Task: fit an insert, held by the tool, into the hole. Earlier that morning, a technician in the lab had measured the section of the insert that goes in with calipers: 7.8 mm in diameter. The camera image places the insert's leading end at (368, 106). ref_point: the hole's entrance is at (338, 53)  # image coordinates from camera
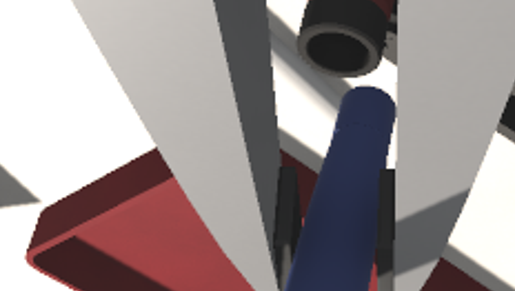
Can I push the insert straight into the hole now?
No. Tilt the insert's back end 15 degrees to the far side, pivoting on its leading end. Shift the insert 5.7 mm left and 1.2 mm to the near side. Then guide it straight in.

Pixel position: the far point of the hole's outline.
(334, 71)

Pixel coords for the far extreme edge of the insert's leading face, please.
(363, 126)

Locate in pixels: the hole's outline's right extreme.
(369, 60)

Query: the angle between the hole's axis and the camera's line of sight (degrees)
54

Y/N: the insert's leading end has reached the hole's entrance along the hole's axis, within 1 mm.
No

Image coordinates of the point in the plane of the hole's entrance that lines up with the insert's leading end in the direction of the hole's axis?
(377, 67)

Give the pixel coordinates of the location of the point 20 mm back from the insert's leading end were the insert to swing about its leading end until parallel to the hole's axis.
(342, 231)

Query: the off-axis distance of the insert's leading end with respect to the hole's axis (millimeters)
5.8
